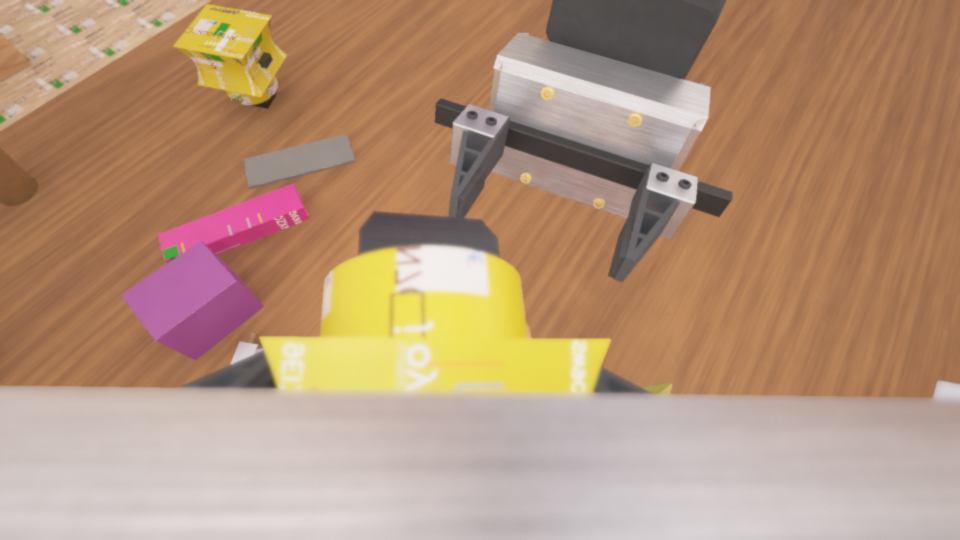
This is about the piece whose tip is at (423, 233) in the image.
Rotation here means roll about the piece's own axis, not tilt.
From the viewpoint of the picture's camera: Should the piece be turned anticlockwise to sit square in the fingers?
Yes
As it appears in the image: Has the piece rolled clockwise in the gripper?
Yes
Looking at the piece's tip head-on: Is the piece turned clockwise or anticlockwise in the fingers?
Anticlockwise
